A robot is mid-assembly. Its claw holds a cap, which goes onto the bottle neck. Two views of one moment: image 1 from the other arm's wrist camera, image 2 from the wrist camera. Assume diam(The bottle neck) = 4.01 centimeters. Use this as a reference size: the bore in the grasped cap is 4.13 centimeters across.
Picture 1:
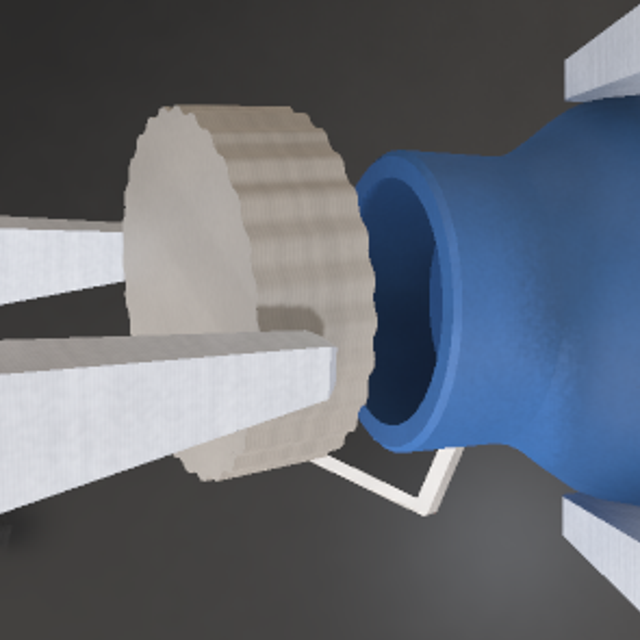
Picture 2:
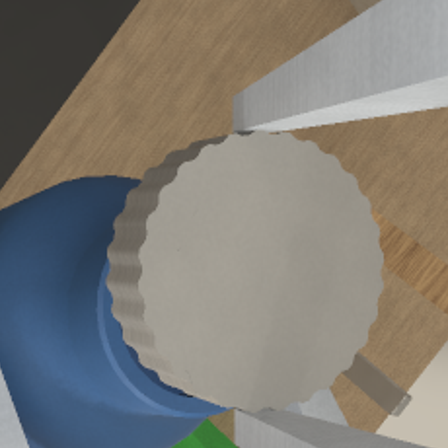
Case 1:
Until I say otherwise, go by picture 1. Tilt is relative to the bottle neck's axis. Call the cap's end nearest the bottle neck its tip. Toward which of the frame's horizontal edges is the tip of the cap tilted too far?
Toward the top edge

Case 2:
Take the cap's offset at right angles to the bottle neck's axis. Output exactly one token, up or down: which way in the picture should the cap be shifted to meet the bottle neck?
down

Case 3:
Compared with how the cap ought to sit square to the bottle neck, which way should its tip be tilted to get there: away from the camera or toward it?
Toward it

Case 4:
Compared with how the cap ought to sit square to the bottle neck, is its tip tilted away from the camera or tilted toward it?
Away from the camera

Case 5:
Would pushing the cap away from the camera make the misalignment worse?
Yes

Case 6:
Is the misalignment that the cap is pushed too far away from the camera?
Yes

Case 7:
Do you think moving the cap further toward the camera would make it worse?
No
